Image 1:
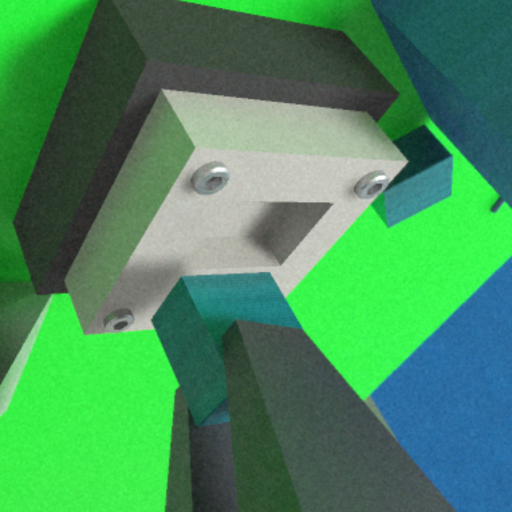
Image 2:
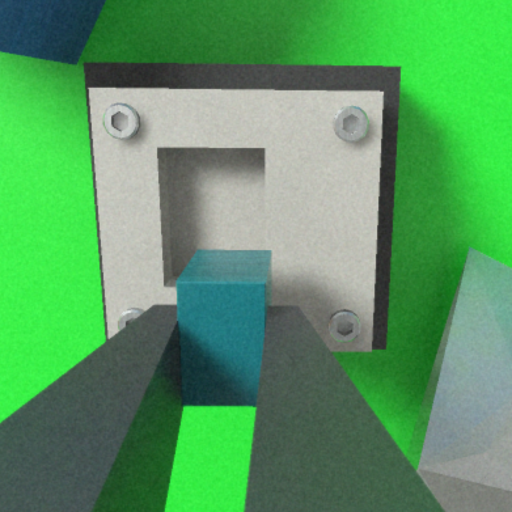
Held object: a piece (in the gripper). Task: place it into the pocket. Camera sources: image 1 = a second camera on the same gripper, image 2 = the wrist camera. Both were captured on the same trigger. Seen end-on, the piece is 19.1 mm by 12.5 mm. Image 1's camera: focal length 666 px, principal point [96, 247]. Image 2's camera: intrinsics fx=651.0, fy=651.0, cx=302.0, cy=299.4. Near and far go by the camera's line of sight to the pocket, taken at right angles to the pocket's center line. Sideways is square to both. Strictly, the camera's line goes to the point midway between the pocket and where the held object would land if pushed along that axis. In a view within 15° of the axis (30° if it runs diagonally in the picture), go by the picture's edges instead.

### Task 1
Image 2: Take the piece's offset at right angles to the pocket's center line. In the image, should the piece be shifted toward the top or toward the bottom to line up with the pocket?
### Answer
Toward the top

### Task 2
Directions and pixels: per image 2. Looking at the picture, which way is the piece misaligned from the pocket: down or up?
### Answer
Down

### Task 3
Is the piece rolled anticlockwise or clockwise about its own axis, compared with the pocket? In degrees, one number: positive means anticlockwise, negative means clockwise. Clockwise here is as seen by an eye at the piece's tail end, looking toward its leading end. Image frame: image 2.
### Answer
0
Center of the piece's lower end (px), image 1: [209, 294]
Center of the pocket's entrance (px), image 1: [256, 236]
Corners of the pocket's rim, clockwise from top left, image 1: [226, 200], [334, 202], [280, 266], [178, 270]
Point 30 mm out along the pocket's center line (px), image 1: [338, 374]
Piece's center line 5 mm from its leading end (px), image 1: [221, 317]
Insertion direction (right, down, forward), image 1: [-0.31, -0.76, 0.57]
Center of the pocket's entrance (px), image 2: [213, 219]
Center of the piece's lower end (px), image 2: [235, 303]
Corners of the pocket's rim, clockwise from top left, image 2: [156, 147], [265, 148], [265, 288], [164, 287]
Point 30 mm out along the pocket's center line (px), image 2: [186, 256]
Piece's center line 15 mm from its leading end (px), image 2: [226, 332]
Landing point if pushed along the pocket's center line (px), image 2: [240, 288]
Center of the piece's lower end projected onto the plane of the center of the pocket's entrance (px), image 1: [189, 254]

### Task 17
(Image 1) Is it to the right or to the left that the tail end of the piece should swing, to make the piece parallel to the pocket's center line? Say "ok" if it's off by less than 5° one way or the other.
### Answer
ok

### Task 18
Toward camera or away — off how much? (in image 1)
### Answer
6.0 mm toward the camera.

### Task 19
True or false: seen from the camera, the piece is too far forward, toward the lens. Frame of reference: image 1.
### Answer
True

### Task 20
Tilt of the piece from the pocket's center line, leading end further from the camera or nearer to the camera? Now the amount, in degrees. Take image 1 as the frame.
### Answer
0°
